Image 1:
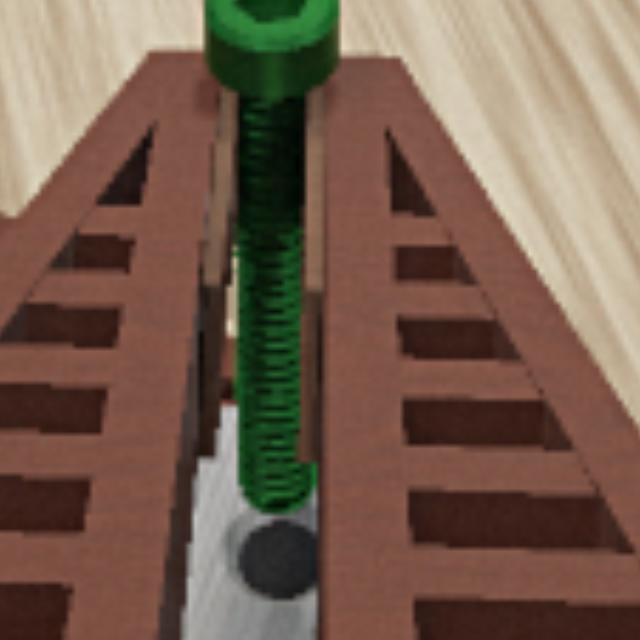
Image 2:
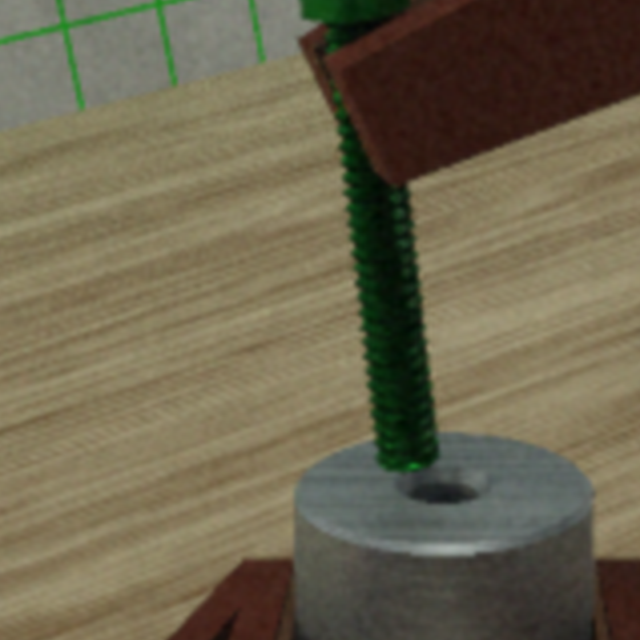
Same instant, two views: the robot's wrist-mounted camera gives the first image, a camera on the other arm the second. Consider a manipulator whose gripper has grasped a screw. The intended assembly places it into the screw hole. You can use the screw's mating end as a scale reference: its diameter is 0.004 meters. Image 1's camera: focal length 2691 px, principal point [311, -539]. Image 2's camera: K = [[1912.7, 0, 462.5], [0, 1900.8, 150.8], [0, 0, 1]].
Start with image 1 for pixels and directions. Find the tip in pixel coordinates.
[277, 486]
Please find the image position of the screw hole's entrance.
[282, 550]
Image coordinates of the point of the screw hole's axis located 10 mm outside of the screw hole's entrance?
[282, 422]
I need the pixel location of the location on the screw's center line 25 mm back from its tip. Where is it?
[272, 96]
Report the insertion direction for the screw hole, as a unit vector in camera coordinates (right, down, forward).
[-0.01, 0.83, 0.56]
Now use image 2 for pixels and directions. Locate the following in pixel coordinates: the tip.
[408, 460]
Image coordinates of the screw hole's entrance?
[444, 484]
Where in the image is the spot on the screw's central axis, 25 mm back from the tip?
[361, 53]
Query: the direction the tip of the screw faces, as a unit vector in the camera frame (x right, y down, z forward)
[0.10, 0.96, 0.26]
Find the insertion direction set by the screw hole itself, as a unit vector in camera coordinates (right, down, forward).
[0.00, 0.98, 0.22]
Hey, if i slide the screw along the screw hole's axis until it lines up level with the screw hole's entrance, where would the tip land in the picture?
[409, 490]
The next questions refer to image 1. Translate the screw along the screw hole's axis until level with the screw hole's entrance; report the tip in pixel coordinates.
[277, 510]
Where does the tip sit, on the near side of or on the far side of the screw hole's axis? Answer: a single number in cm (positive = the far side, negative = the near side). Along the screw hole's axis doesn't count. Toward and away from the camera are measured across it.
0.2
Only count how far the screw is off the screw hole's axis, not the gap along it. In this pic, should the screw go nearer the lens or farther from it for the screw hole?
Nearer
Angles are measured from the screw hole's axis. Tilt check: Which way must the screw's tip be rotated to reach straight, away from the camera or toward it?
The tip must be rotated 6° away from the camera.
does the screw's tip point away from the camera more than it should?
no
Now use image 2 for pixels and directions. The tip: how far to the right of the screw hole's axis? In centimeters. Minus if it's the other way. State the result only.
-0.2
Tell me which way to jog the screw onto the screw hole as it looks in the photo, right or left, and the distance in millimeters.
Right, 2 millimeters
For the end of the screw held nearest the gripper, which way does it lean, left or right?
left
